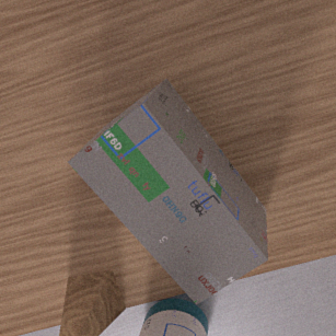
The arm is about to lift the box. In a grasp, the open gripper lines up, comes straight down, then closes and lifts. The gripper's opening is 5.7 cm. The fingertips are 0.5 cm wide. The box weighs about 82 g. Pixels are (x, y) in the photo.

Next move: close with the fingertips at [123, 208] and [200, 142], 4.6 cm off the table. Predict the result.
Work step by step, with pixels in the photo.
Way in: clear.
The fingers overlap it by 2.3 cm from their tips.
Width at the pads: 4.8 cm
Once gripped, the pads press on it about 5° from head-on.
Weight: about 82 g
Center of mass: [181, 189], 1.4 cm horizontally from the middle of where it's gripped
The pads can hold that.
Answer: It's held firmly, and lifts cleanly.
